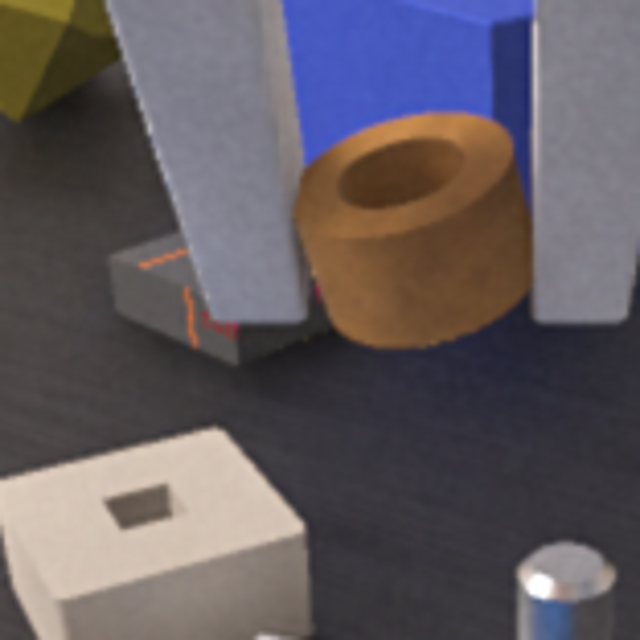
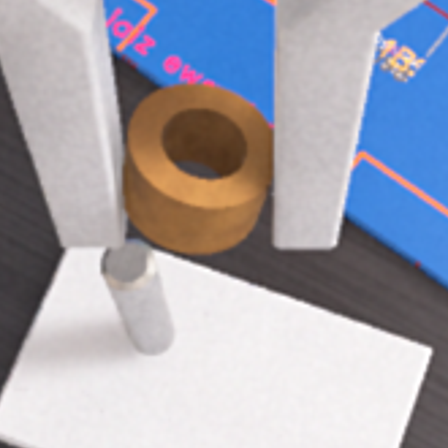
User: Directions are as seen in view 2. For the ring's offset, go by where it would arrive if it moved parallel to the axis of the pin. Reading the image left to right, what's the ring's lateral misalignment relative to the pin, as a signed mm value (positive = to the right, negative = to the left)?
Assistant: +9.3 mm
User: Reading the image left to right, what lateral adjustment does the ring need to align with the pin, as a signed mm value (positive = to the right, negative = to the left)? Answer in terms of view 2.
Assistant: -9.3 mm
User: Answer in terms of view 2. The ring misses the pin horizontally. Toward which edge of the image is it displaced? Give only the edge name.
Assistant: right
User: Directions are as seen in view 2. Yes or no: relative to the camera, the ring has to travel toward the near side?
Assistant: No
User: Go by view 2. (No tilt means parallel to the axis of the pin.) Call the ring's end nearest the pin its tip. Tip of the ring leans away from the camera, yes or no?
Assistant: No
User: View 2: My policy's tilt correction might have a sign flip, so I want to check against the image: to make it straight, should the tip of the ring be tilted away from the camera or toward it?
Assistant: The tip should be tilted away from the camera.
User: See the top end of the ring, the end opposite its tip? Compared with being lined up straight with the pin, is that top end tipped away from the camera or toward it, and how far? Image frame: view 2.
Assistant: Away from the camera, 7 degrees.
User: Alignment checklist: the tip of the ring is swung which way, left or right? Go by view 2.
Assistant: left
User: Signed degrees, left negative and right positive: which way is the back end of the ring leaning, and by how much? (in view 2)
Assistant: +15°
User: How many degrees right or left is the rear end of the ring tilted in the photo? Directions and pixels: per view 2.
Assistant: 15° right.
